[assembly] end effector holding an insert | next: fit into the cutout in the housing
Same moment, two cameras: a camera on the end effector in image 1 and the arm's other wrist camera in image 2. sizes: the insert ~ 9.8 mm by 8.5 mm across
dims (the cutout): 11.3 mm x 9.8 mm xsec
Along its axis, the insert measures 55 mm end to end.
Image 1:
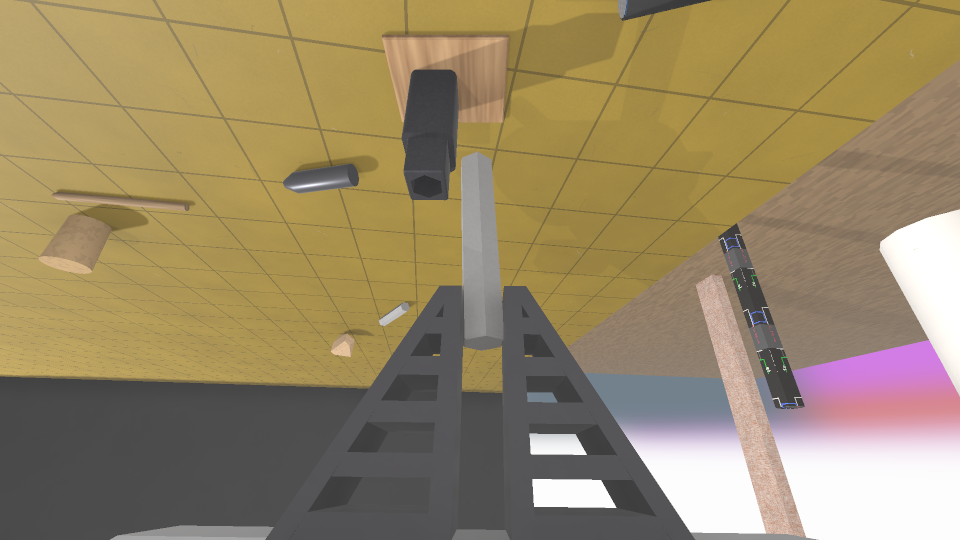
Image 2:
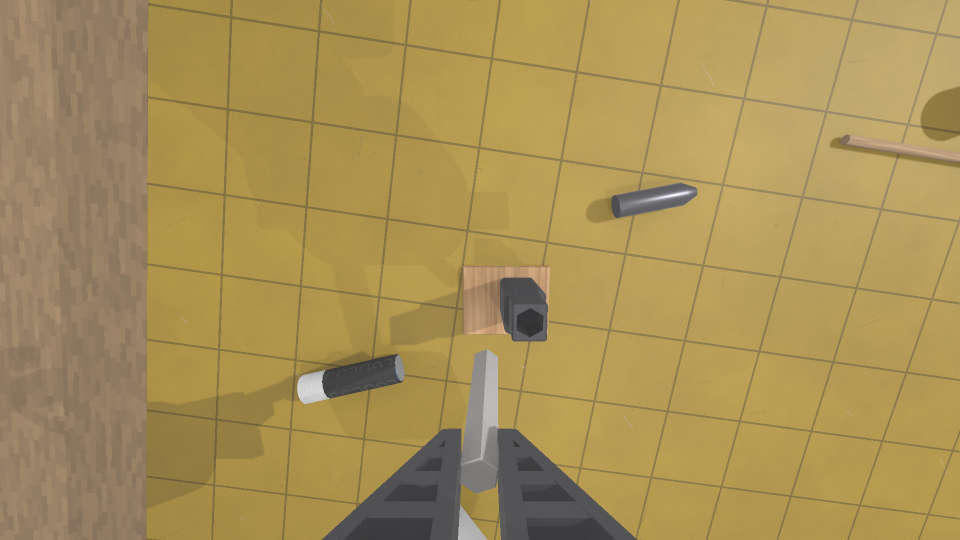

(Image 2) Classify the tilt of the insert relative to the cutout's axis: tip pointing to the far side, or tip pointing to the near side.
near side
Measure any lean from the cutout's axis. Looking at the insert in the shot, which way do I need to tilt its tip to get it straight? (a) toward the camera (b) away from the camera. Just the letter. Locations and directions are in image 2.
b
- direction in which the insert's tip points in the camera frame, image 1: [-0.04, -0.85, 0.52]
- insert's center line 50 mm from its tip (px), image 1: (482, 322)
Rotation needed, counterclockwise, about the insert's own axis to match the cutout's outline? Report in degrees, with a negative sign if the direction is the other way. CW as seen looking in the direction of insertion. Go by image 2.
+5.8
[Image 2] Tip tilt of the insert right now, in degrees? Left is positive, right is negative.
-3.6°
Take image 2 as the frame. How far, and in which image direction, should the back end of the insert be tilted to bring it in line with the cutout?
3.6° to the right
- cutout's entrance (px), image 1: (426, 186)
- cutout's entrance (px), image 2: (529, 322)
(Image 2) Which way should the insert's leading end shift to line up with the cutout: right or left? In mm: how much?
right, 19 mm
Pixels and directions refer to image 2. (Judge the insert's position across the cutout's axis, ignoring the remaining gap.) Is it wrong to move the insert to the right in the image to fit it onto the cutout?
No
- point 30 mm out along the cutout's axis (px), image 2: (544, 352)
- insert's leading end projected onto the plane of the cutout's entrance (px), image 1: (476, 156)
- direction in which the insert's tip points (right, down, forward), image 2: [0.05, -0.23, 0.97]
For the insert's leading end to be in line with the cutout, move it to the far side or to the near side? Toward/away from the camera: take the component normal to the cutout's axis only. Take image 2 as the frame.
near side
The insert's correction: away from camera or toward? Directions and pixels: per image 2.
Toward the camera.
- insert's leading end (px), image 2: (485, 360)
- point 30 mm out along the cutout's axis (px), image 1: (418, 267)
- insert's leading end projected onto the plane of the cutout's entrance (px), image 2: (485, 357)
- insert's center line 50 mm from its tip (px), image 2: (479, 460)
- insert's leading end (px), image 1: (475, 164)
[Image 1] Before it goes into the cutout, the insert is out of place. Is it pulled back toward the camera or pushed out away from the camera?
Pulled back
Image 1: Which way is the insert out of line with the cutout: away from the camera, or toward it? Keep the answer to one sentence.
It is out of line toward the camera.
